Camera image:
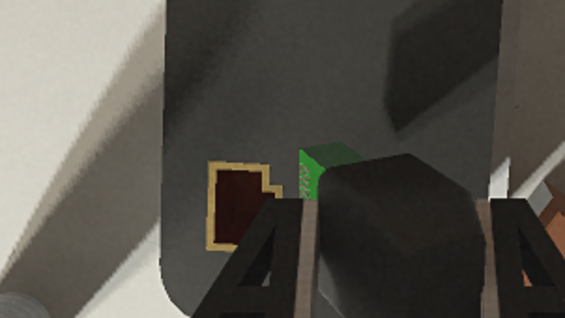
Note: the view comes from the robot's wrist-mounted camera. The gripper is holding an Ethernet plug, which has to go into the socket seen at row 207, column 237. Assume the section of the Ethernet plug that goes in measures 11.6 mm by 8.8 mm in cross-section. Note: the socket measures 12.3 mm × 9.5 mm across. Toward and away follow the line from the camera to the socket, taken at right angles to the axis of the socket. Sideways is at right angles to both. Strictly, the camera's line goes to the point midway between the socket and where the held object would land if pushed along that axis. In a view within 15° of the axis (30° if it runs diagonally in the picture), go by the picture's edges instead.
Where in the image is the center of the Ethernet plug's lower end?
(319, 181)
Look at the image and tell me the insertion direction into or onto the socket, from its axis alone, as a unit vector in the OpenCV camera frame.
[0.00, -0.12, 0.99]
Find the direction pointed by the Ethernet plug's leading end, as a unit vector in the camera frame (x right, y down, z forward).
[-0.49, -0.18, 0.85]
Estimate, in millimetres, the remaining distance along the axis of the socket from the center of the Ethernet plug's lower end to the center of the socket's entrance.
9.4 mm
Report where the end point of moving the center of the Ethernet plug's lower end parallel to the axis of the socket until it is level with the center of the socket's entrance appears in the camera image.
(324, 163)
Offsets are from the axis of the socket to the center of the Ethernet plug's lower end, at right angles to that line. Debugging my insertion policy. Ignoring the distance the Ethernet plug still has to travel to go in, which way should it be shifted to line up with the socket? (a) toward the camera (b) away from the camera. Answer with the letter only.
b
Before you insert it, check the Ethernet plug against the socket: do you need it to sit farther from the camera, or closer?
Farther
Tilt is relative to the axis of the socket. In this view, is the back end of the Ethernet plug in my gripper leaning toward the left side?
No
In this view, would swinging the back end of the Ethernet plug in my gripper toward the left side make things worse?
No
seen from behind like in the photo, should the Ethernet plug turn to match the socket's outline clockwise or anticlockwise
clockwise
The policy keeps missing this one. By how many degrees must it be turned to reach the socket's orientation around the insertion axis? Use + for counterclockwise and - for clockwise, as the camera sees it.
-3.3°
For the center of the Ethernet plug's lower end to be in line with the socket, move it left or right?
left
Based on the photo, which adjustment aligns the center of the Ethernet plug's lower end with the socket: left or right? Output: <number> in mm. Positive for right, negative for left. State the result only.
-9.9
